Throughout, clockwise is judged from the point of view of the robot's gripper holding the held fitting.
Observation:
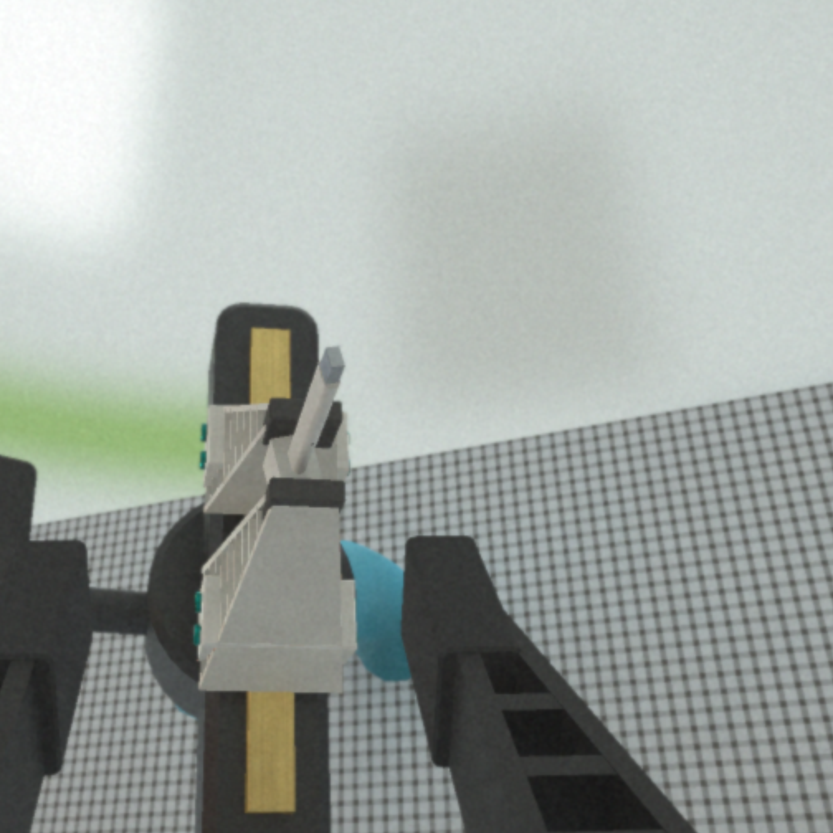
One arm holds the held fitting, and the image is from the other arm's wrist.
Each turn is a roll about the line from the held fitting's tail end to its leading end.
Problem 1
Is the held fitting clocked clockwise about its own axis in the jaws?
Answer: yes
